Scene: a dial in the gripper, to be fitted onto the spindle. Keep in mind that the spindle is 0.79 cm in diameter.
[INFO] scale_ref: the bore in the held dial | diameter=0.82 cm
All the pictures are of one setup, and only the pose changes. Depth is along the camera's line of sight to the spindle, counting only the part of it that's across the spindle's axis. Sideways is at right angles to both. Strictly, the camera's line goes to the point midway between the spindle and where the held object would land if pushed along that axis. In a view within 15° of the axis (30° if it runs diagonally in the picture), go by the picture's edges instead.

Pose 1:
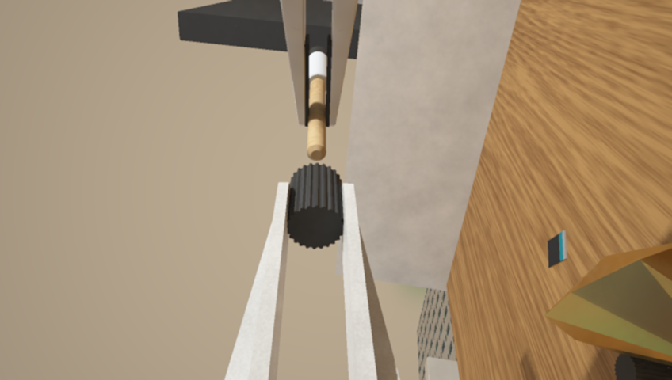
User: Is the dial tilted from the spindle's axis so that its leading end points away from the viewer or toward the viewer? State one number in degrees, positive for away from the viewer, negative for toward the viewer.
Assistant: 0
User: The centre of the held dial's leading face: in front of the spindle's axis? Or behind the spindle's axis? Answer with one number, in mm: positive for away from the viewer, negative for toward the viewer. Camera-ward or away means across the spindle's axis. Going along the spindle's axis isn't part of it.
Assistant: 0.0
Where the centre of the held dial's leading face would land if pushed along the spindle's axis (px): [316, 155]
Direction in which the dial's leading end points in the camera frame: [-0.02, -0.61, 0.79]

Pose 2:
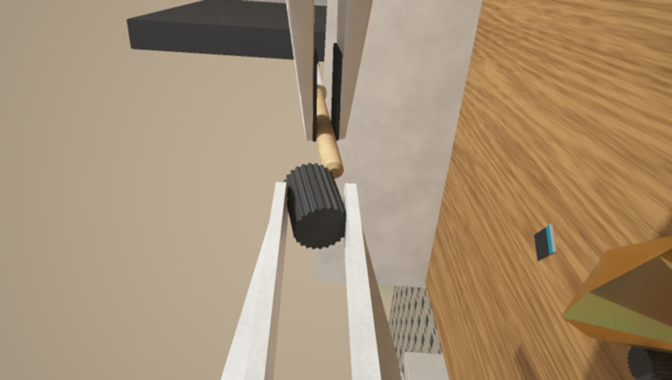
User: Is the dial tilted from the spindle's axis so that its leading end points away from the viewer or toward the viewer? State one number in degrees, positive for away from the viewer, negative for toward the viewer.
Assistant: -4
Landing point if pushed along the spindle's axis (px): [307, 177]
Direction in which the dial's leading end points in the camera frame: [-0.22, -0.63, 0.74]

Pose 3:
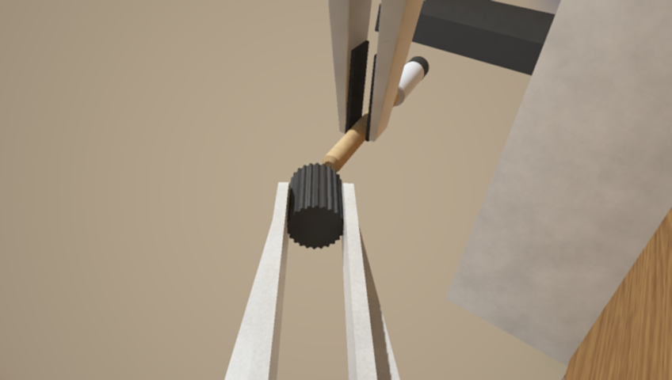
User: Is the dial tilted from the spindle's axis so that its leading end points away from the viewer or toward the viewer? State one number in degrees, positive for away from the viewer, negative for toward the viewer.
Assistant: 16
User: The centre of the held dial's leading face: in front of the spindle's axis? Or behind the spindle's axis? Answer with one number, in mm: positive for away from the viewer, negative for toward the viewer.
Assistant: 1.1
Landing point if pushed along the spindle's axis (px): [329, 169]
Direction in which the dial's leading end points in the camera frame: [-0.02, -0.61, 0.79]

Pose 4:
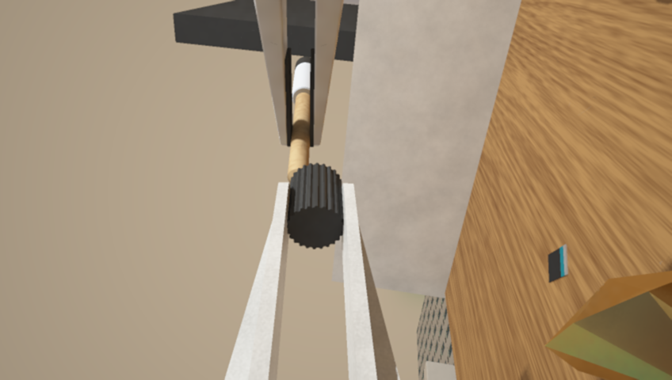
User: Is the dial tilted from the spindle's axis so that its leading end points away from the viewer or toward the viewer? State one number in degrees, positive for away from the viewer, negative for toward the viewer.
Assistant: 0
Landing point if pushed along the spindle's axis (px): [316, 180]
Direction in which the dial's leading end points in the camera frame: [-0.02, -0.61, 0.79]

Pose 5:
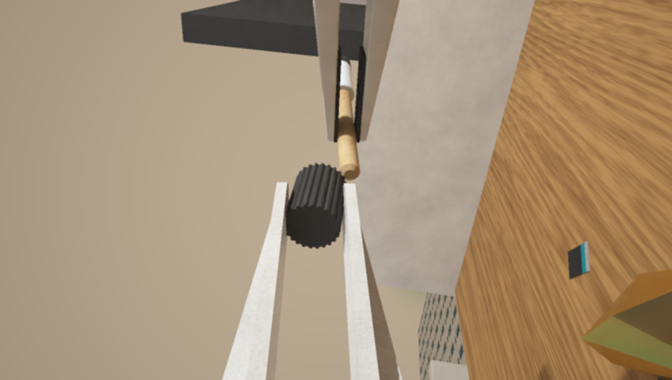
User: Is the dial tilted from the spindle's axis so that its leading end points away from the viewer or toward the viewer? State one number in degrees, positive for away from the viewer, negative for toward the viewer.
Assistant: 1
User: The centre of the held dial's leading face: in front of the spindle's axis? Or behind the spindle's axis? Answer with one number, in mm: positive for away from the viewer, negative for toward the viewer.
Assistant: -0.7
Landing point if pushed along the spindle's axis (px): [321, 174]
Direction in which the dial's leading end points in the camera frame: [0.11, -0.59, 0.80]

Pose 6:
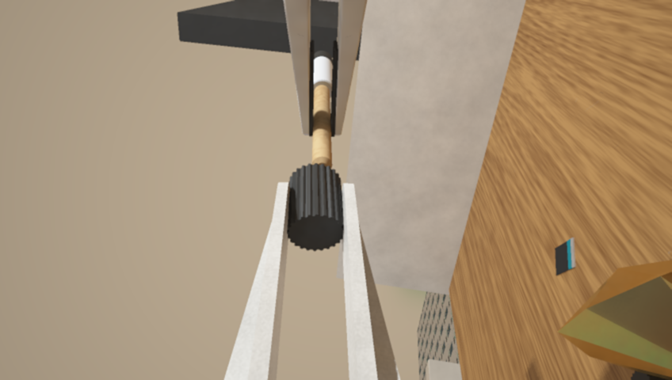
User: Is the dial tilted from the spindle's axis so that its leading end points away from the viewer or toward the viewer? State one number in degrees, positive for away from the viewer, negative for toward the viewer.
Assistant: -8
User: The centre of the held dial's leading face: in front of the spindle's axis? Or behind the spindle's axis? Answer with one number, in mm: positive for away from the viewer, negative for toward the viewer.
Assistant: 0.0
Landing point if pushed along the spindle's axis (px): [315, 167]
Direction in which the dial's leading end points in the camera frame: [-0.04, -0.71, 0.70]

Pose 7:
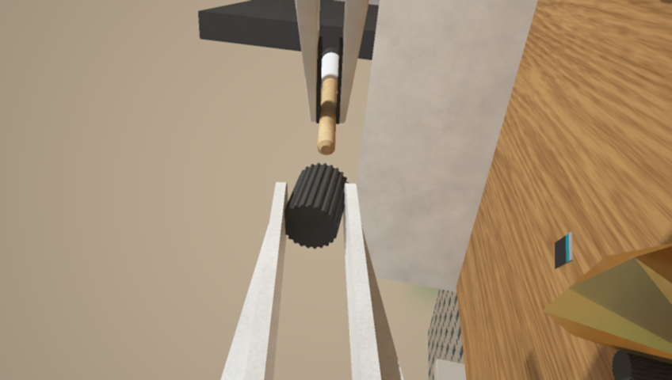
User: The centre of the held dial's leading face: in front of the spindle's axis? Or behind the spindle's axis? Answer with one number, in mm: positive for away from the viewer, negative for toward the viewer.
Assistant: -4.5
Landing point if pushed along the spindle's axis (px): [326, 140]
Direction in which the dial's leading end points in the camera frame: [0.18, -0.59, 0.78]

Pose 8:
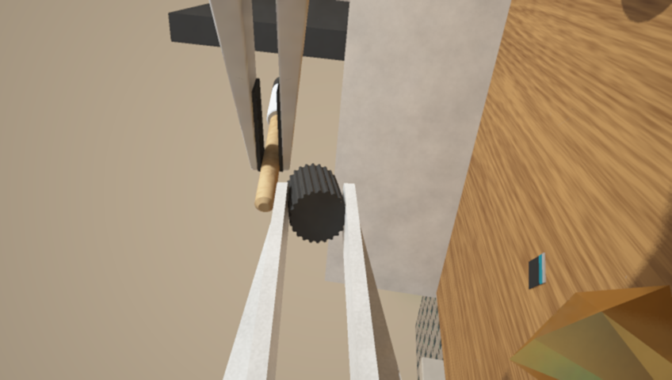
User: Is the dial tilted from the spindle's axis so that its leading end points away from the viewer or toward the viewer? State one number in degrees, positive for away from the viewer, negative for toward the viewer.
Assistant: 14
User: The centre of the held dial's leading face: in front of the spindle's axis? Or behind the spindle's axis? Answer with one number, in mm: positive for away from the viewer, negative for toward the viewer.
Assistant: -14.0
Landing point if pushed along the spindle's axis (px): [312, 183]
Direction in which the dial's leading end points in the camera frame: [-0.13, -0.41, 0.90]
